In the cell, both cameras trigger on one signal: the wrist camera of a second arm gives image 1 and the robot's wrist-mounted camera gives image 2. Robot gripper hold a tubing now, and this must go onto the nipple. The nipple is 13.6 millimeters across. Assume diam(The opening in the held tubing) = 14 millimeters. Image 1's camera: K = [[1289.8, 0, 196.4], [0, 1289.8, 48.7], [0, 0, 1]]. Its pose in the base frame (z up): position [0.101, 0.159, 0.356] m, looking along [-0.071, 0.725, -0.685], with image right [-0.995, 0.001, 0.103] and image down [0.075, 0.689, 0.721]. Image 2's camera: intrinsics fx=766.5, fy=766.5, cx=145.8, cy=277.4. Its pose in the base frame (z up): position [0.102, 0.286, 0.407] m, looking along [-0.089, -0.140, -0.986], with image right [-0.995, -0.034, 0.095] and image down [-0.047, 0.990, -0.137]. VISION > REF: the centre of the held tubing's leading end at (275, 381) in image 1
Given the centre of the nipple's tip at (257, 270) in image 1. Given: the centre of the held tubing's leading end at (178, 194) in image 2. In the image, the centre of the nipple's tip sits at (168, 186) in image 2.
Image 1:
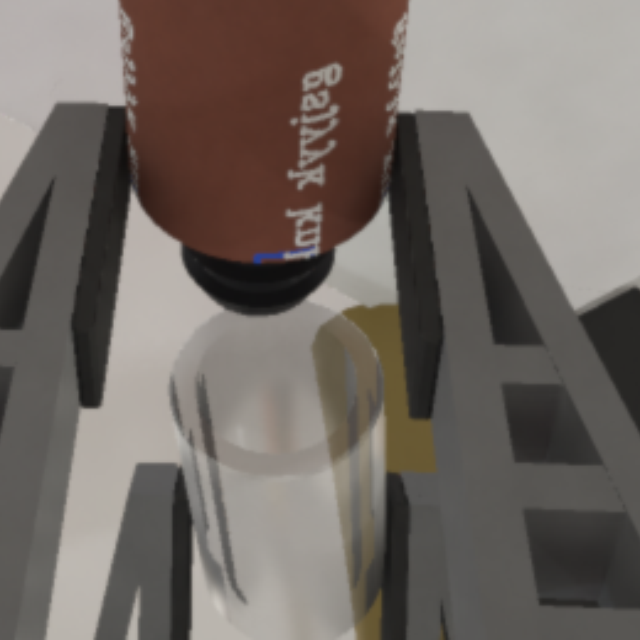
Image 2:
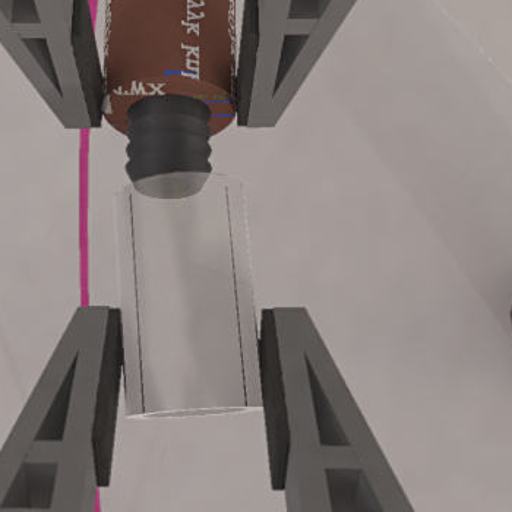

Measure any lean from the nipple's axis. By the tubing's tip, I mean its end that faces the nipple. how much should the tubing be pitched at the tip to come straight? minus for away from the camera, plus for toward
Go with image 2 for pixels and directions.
-3°
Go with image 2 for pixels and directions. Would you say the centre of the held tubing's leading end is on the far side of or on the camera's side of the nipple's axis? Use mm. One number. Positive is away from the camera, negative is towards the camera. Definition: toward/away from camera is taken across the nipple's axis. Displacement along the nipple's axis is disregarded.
-8
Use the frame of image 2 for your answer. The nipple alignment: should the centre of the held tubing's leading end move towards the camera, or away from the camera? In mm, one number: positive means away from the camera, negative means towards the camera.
8
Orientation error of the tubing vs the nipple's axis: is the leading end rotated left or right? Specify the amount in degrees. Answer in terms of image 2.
5 degrees left
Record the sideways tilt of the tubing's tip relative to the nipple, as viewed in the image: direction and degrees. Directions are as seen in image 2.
Left, 5°
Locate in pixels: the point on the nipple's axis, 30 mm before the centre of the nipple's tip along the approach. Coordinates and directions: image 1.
(253, 466)
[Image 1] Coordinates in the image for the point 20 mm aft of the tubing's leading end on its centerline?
(287, 501)
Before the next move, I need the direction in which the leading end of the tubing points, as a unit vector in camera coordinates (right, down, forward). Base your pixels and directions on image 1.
[-0.10, -0.75, -0.66]
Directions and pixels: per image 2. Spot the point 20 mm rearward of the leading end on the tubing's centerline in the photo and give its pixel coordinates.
(189, 333)
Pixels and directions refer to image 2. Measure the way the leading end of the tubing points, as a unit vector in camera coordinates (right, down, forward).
[-0.06, -0.97, 0.23]
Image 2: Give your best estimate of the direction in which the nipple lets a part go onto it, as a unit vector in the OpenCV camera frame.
[0.02, -0.96, 0.28]
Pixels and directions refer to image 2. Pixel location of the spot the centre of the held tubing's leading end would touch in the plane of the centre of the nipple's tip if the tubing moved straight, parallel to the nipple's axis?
(178, 163)
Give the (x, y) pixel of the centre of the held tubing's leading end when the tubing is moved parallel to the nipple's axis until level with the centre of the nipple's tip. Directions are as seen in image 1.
(276, 345)
